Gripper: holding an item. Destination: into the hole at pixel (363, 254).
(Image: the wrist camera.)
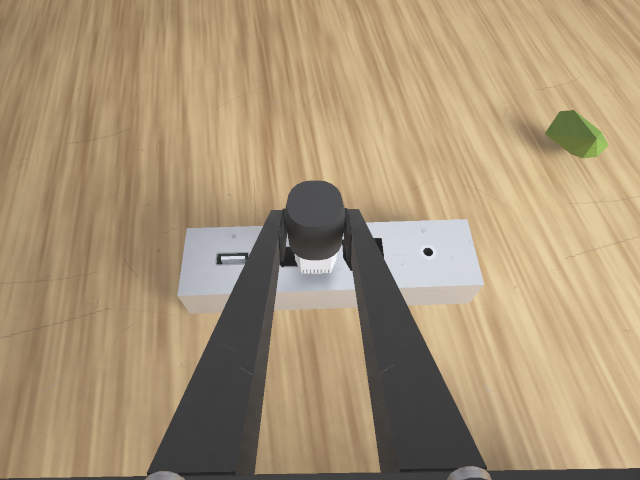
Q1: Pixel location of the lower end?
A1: (315, 256)
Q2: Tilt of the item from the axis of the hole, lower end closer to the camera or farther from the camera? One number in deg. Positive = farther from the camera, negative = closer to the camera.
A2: 5
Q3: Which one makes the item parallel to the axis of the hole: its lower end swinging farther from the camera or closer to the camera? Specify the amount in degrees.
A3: closer, 5°
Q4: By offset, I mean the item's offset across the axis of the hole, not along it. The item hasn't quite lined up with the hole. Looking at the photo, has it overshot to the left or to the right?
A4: It has overshot to the left.
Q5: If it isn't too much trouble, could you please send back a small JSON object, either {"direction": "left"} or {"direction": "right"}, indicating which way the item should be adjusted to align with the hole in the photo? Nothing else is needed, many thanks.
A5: {"direction": "right"}
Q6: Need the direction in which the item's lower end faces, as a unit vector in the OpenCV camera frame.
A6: [0.00, 0.44, 0.90]
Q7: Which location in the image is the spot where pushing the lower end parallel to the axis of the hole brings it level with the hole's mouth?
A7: (315, 264)
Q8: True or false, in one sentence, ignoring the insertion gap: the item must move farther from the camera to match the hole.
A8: True, it must move farther from the camera.
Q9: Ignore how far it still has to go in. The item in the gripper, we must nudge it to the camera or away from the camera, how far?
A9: Away from the camera, 6 mm.
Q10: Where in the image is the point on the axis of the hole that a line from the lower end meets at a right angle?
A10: (364, 246)
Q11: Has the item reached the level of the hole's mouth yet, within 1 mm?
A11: no
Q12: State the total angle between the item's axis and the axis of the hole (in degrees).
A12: 5°
